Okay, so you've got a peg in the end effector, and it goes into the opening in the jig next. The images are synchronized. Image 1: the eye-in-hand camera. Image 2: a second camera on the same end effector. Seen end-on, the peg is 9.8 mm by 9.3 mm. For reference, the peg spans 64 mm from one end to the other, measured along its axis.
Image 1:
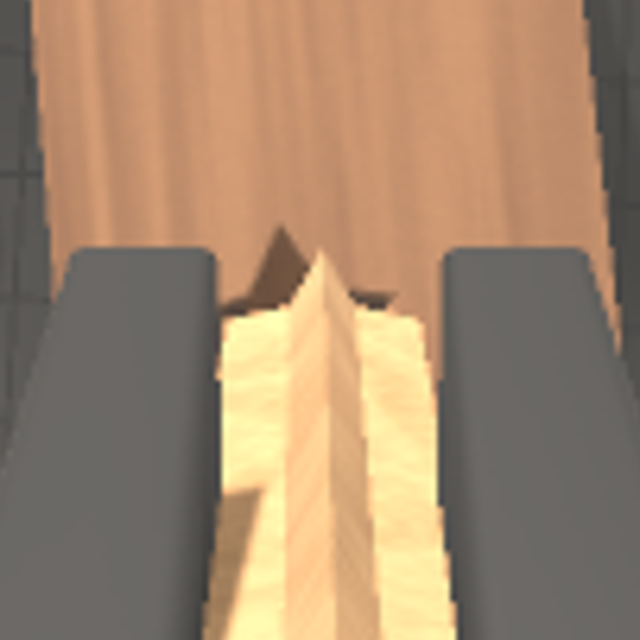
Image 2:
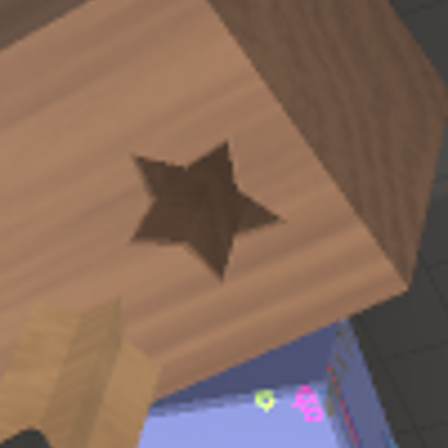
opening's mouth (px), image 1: [290, 345]
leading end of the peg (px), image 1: [322, 352]
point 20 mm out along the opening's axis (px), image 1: [285, 407]
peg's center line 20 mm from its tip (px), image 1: [325, 460]
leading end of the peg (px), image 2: [89, 351]
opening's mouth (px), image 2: [199, 208]
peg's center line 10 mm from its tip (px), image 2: [59, 432]
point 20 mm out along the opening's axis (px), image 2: [140, 352]
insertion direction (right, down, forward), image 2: [0.31, -0.37, 0.88]
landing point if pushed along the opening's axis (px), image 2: [156, 200]
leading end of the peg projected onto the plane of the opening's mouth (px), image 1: [323, 293]
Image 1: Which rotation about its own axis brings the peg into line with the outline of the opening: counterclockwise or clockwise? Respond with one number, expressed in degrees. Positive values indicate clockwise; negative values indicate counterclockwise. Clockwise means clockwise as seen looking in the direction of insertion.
-6
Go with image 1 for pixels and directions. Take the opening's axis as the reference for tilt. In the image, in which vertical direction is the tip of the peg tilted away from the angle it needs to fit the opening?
Up
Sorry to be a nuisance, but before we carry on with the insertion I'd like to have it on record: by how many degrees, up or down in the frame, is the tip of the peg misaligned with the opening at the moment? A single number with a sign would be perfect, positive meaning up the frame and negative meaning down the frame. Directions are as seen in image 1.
+4°
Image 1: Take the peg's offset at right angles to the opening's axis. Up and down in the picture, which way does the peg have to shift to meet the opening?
Down
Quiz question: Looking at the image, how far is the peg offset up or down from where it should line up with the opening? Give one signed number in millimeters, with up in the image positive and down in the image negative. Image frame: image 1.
+3 mm
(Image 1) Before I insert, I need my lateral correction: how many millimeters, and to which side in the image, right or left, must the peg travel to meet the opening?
2 mm, left
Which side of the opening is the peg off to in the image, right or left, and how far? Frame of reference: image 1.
Right, 2 mm
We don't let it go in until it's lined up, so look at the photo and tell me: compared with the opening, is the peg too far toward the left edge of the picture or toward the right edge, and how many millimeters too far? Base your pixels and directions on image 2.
Toward the left edge, 3 mm
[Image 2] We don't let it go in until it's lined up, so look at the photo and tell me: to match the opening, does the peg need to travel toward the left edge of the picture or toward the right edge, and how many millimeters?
Toward the right edge, 3 mm
